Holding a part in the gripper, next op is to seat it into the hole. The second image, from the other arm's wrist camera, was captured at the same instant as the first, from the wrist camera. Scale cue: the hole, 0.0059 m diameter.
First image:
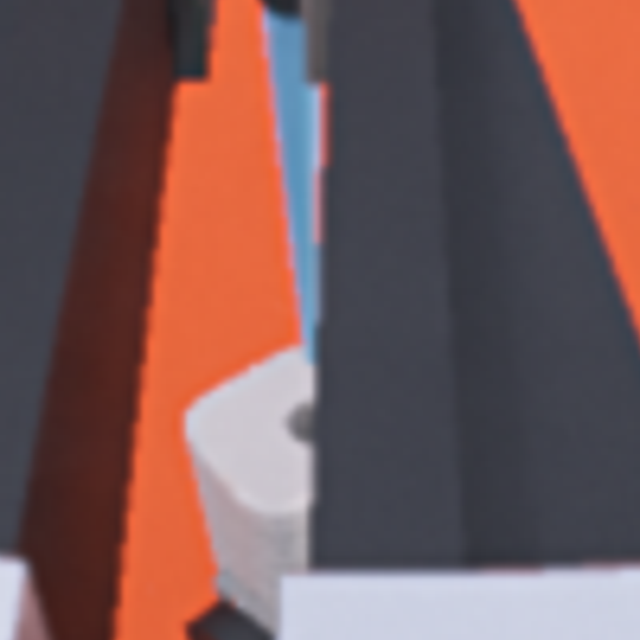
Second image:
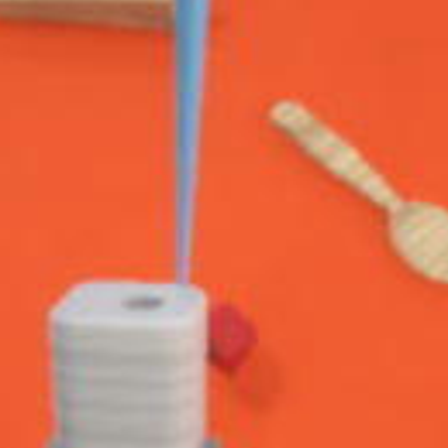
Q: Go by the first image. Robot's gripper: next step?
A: Swing the part's rear end 2° to the left, pivoting on its tip. Shift the part 7.9 mm nearer to the camera. Then slide it straight in.
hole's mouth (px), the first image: x=314, y=422
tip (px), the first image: x=309, y=360
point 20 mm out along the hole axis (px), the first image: x=298, y=299
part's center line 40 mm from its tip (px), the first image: x=295, y=86
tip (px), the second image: x=182, y=286
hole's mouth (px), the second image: x=141, y=303
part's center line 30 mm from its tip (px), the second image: x=189, y=60
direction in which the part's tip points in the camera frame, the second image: [-0.04, 0.90, 0.44]
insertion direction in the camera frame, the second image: [-0.01, 0.91, 0.41]
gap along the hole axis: 0.4 mm
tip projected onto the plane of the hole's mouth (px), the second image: x=182, y=290
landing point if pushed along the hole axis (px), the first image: x=310, y=363
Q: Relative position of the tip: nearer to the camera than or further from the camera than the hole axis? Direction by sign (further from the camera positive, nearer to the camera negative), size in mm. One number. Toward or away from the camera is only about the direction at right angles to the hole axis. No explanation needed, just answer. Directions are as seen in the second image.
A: 5.9
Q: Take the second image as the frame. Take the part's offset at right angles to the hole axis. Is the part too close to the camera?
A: No.
